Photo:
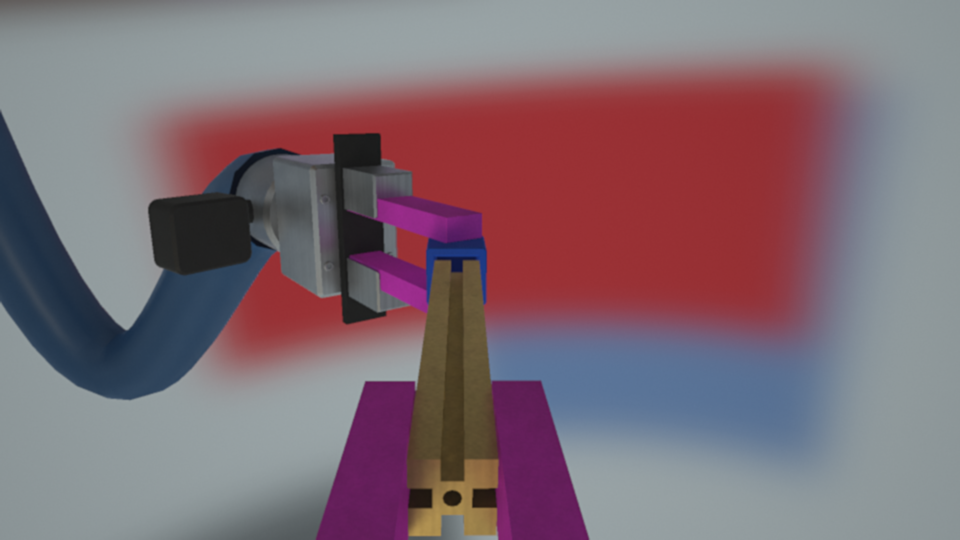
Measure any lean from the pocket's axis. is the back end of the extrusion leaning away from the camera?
yes
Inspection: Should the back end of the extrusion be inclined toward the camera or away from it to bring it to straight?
The back end should be inclined 2° toward the camera.
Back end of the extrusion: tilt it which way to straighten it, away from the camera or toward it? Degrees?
Toward the camera, 2°
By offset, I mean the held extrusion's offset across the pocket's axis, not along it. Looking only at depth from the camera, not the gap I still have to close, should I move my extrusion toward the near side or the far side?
Toward the far side.
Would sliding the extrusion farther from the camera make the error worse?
No
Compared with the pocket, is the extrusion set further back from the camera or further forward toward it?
Further forward
